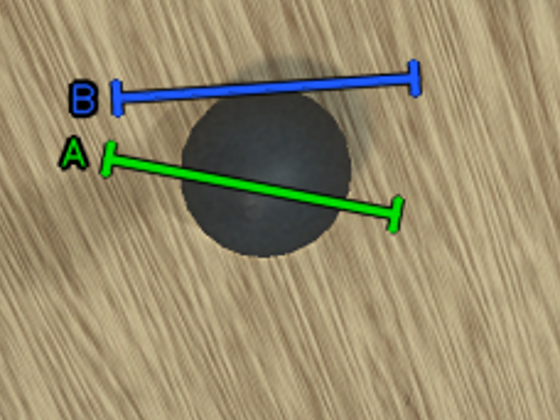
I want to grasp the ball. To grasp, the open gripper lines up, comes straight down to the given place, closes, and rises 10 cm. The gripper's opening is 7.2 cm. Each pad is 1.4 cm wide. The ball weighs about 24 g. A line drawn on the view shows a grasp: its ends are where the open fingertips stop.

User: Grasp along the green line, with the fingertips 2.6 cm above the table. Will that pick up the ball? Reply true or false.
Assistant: true
